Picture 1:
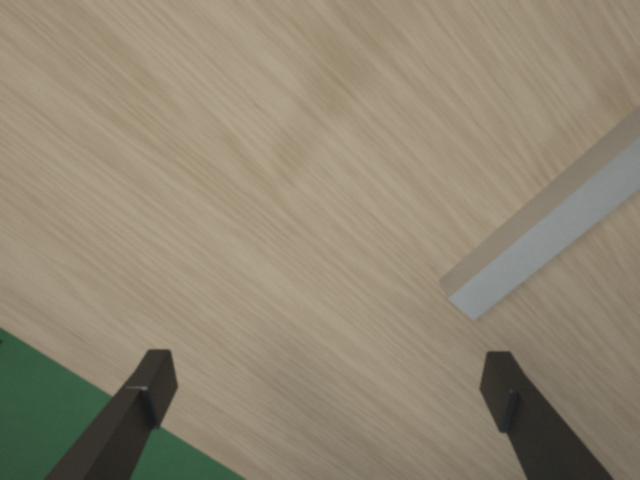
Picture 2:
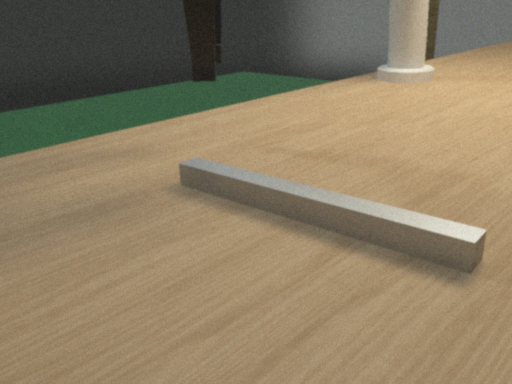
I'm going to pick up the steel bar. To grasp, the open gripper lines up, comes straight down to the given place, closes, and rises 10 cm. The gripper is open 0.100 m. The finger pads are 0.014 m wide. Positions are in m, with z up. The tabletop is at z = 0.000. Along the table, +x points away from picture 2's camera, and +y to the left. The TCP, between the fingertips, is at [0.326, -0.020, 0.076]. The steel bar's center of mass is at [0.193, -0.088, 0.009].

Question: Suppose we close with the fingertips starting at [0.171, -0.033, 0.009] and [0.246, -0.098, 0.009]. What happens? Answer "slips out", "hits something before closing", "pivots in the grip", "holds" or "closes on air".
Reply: holds
